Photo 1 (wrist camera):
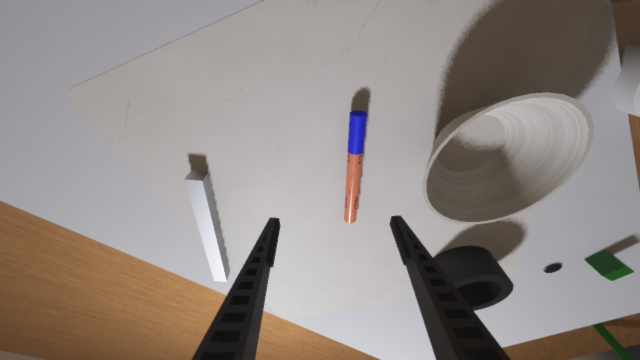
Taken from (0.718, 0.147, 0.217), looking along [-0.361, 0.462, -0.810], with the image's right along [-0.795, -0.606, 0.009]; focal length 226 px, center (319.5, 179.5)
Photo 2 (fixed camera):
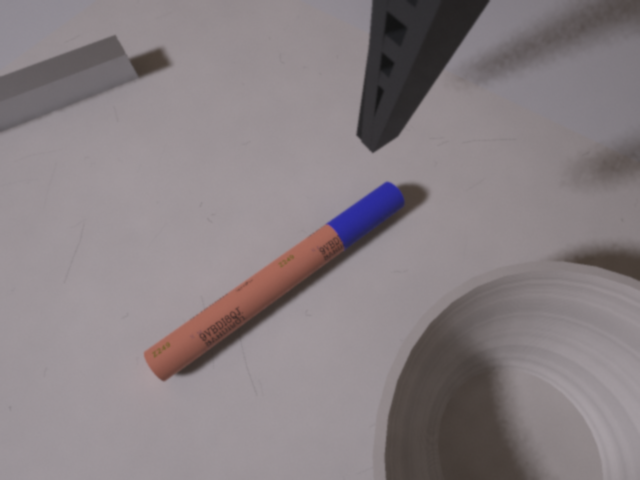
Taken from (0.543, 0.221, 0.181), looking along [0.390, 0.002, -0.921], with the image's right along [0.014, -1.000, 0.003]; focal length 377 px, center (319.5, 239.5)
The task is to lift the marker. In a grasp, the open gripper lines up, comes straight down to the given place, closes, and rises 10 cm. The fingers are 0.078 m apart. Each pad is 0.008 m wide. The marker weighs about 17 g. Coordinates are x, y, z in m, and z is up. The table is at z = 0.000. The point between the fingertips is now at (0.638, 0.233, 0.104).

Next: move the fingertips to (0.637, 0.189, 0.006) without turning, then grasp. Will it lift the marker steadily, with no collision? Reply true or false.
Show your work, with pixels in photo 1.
Open fingertips: (317, 121) and (398, 120)
Their height above the table: 0.006 m
Way in: clear.
The fingers overlap it by 0.010 m from their tips.
Width at the pads: 0.015 m
Once gripped, the pads press on it head-on.
Weight: about 17 g
Center of mass: (353, 174), 0.061 m horizontally from the middle of where it's gripped
The pads can hold that.
Answer: true

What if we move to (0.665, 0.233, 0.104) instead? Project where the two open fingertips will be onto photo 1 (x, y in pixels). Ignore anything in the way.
(244, 204) and (362, 202)

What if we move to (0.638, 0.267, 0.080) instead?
(263, 222) and (353, 221)

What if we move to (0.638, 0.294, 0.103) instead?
(242, 260) and (335, 259)

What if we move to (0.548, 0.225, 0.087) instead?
(372, 244) and (460, 242)
